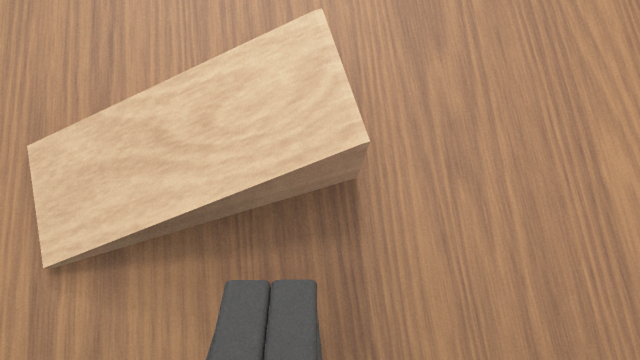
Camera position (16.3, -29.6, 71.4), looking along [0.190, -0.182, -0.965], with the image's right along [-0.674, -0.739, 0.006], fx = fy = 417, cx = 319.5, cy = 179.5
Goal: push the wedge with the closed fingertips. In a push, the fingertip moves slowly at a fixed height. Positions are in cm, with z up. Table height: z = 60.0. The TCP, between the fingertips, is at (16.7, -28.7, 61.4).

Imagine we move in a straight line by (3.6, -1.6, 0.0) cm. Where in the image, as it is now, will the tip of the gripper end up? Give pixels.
(228, 152)

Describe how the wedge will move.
It slides along with almost no turn.

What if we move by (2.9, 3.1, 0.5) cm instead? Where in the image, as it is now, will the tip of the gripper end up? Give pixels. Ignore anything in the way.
(78, 307)
